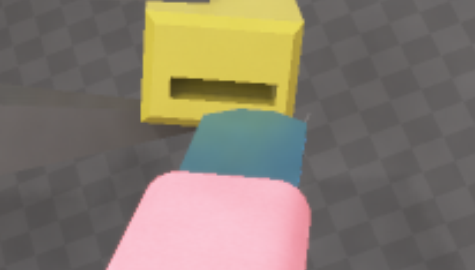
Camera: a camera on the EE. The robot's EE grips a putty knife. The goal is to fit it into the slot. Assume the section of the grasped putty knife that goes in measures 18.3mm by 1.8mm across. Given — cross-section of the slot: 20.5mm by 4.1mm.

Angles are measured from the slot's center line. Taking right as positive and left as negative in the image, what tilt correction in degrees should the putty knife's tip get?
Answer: -7°
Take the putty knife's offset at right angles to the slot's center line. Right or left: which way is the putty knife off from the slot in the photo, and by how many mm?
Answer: Right, 5.8 mm
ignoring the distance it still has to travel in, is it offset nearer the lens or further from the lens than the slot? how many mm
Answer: further from the lens, 1.0 mm
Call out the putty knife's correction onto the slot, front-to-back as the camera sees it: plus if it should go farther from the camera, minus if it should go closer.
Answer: -1.0 mm
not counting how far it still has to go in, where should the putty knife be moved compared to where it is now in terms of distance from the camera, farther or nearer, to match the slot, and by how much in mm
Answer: nearer, 1.0 mm
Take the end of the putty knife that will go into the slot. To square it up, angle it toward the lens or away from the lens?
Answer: Toward the lens
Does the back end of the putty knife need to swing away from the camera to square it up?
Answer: Yes
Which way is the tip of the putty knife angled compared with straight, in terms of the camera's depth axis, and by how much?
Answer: Away from the camera, 3°
